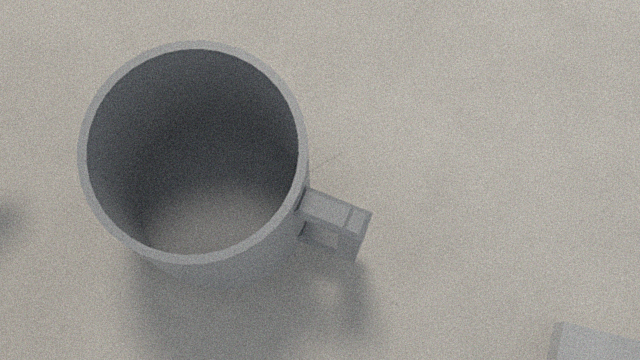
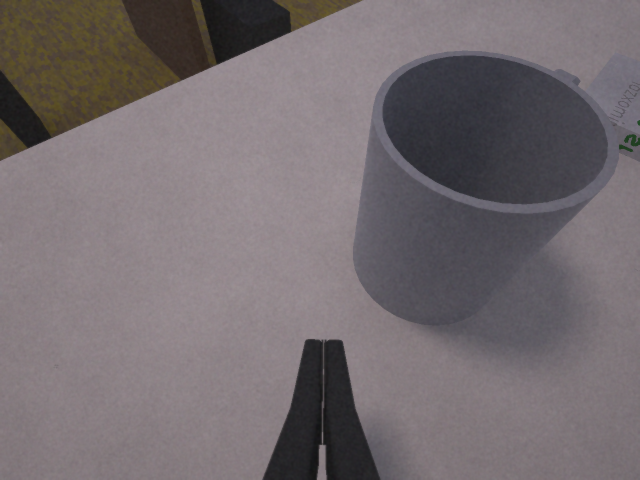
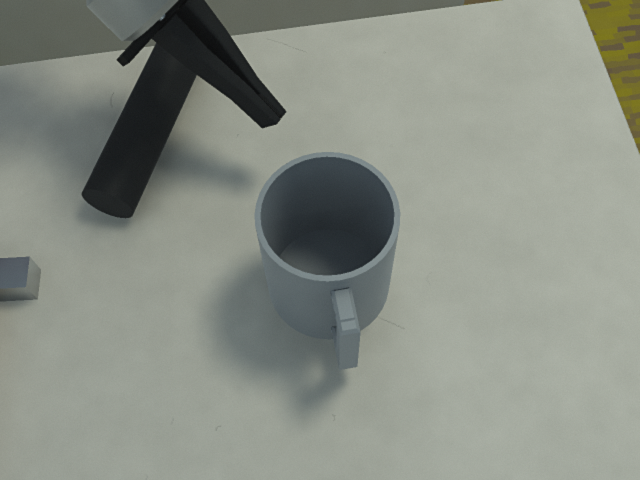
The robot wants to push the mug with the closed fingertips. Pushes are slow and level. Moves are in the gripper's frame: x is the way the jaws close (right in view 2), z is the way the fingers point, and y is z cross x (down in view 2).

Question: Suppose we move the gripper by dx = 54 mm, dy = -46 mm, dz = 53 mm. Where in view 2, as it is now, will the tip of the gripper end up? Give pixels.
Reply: (448, 204)

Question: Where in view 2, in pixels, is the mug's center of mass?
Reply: (451, 207)

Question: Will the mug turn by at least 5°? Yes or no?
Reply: No

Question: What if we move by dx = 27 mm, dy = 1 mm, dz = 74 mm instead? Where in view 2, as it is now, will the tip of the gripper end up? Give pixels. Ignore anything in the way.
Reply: (376, 283)

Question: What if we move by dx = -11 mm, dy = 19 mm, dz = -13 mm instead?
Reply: (287, 443)
